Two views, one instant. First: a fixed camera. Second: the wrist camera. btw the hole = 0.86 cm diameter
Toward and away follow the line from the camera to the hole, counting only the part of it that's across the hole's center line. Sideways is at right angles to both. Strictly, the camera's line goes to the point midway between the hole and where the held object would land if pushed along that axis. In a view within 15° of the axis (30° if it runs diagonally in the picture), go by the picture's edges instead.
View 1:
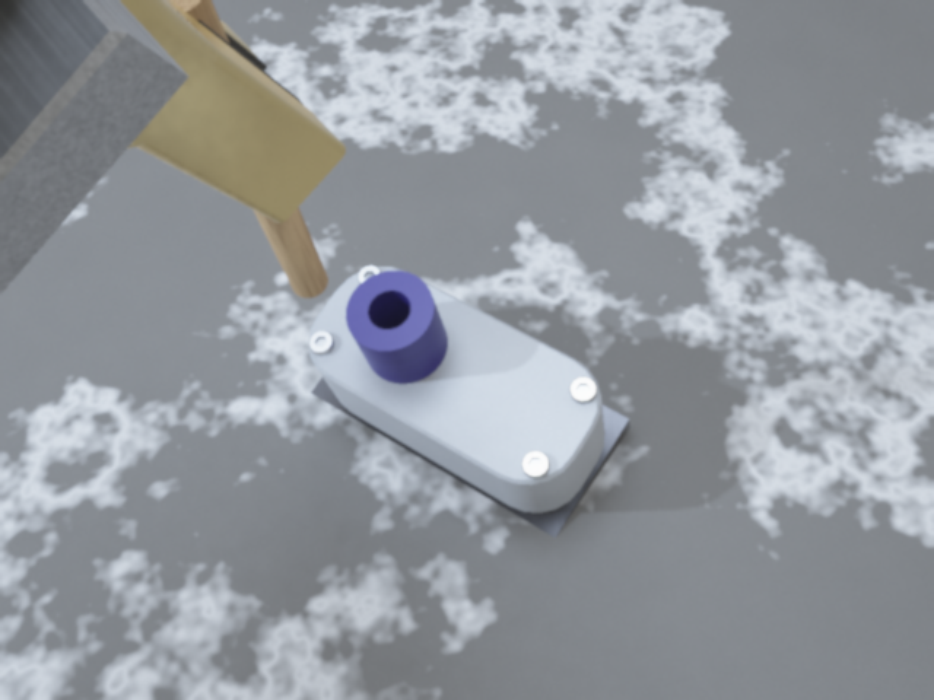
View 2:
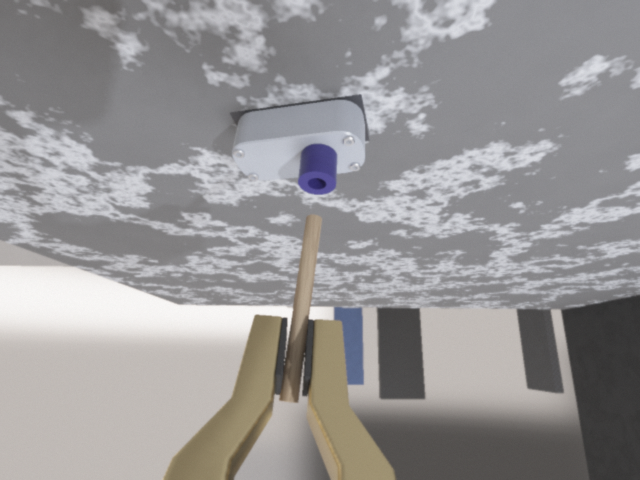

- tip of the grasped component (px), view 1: (309, 281)
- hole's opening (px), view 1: (389, 309)
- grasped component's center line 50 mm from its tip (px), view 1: (224, 95)
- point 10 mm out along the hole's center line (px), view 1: (377, 285)
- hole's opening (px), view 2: (317, 183)
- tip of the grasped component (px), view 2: (314, 218)
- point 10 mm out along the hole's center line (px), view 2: (315, 202)
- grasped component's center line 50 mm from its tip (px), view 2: (296, 345)
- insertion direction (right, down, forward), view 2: [0.05, -0.88, 0.47]
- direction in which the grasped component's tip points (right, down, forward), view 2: [0.11, -0.90, 0.43]
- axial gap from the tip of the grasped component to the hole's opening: 25.1 mm
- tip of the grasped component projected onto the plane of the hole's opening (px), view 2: (318, 169)
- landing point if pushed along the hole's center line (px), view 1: (347, 344)
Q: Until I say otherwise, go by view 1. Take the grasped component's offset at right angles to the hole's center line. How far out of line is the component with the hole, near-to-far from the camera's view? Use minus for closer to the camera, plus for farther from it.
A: -2.4 mm
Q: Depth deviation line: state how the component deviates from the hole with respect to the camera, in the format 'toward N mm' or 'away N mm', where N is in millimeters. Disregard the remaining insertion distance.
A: toward 2.4 mm
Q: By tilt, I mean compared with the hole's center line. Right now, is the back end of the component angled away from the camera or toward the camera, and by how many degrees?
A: Toward the camera, 2 degrees
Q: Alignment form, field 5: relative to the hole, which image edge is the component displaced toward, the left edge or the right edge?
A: Left edge
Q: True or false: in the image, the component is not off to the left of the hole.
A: False
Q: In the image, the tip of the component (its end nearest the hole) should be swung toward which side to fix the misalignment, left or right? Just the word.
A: right
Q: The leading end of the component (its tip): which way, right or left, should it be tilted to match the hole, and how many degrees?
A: Right, 3°
